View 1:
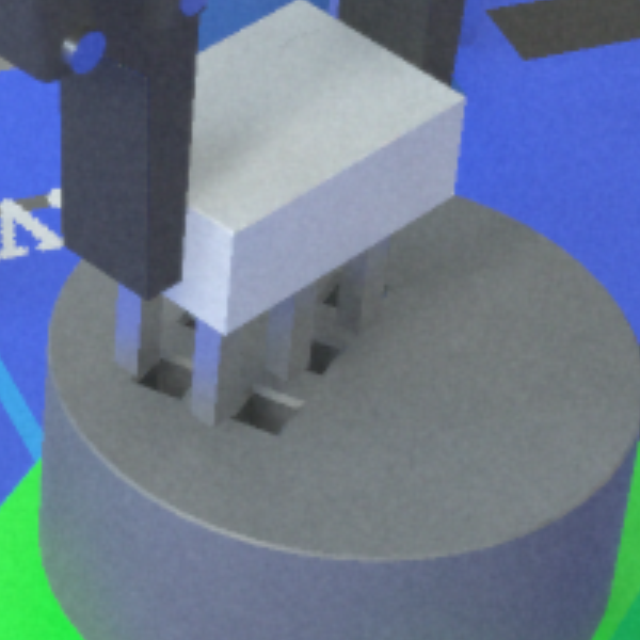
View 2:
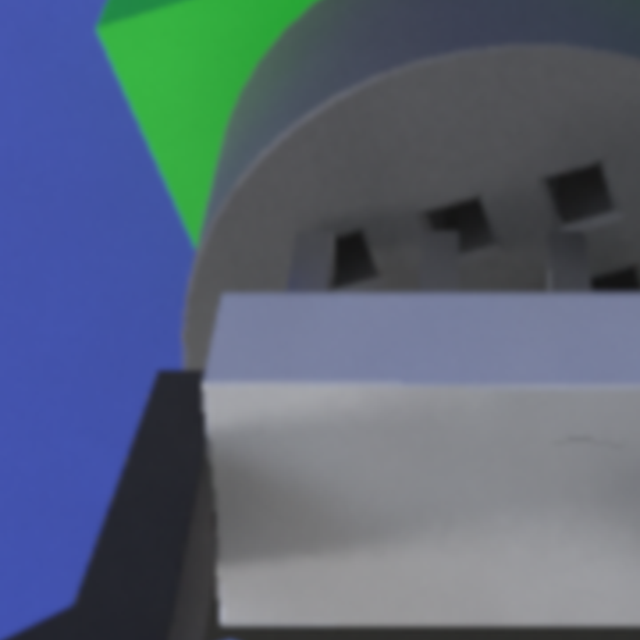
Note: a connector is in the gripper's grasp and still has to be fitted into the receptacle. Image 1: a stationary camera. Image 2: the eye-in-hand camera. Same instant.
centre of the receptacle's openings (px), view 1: x=263, y=333
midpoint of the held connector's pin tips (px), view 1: x=248, y=342
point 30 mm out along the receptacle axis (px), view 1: x=283, y=122
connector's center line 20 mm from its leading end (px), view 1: x=260, y=203
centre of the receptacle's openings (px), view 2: x=480, y=282
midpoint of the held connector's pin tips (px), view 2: x=440, y=301
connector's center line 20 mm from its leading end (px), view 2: x=438, y=420
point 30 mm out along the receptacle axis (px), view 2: x=484, y=470
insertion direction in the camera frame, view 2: [0.00, -0.48, 0.88]
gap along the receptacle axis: 1.5 mm
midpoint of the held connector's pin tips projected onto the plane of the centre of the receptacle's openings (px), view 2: x=441, y=292
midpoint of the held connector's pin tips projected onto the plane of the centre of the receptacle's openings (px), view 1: x=247, y=352
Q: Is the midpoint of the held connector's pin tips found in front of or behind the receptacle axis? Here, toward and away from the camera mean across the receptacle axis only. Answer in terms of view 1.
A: in front
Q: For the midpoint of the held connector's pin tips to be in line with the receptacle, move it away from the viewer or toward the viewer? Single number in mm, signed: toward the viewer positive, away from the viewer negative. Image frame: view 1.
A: -3.7
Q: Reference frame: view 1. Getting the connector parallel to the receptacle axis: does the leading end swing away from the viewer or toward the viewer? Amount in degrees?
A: 0°
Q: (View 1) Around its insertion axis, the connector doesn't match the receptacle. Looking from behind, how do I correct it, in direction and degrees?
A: Counter-clockwise by 18°
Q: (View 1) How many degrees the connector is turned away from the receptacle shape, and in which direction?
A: 18° clockwise
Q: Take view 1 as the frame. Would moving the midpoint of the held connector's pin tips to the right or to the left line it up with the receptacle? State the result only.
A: right
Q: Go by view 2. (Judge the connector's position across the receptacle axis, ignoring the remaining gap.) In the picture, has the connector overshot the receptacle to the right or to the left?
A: It has overshot to the left.
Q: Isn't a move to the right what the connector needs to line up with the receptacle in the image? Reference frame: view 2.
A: Yes
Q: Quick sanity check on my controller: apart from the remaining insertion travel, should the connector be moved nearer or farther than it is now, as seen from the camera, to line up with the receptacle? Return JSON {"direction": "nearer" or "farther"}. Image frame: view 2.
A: {"direction": "nearer"}
